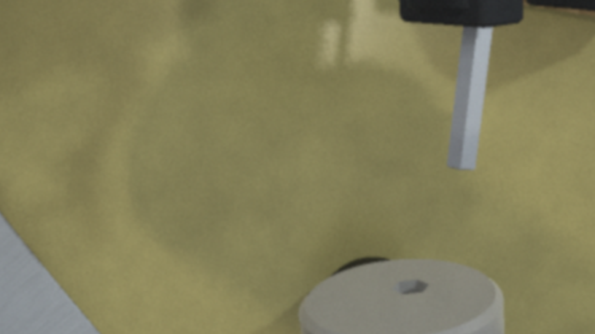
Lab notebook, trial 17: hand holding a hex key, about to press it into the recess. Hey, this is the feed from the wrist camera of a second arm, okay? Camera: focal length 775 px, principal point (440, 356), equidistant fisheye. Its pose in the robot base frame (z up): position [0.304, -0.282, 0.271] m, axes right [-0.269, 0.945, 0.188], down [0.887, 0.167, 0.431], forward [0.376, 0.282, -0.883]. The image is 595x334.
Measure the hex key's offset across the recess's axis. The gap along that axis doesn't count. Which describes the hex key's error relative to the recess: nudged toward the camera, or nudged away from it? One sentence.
It's nudged away from the camera.
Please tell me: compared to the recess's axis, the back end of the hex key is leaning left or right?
right
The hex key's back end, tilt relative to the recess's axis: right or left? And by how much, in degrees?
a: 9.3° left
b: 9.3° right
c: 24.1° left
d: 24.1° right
b
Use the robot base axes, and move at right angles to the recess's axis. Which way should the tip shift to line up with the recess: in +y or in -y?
-y
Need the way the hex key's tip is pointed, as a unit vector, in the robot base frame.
[0.99, 0.16, 0.02]
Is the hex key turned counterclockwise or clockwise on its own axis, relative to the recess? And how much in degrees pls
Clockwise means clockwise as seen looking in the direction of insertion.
counterclockwise, 15.0°
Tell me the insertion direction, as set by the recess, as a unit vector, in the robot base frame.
[0.94, 0.33, -0.04]
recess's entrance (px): (410, 286)
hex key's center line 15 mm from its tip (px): (476, 36)
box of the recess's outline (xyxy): [392, 279, 428, 294]
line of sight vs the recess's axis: 66.6°
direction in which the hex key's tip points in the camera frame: [-0.11, 0.91, 0.40]
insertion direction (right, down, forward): [0.05, 0.88, 0.48]
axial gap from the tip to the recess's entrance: 14 mm
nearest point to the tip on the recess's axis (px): (402, 173)
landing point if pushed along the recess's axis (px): (465, 281)
